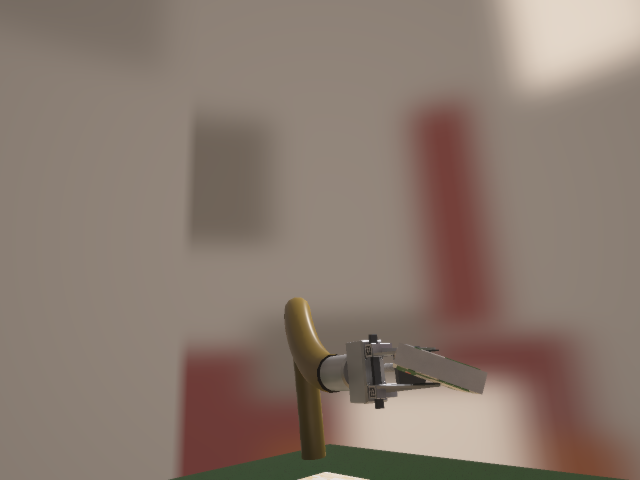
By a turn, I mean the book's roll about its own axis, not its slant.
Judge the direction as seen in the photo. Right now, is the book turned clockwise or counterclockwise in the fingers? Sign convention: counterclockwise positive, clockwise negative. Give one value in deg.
-23.2
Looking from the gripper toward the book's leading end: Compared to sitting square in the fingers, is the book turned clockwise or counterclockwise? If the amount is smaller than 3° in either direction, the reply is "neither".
Counterclockwise
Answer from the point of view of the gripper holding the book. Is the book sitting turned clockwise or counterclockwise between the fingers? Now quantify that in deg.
Counterclockwise, 23.2°
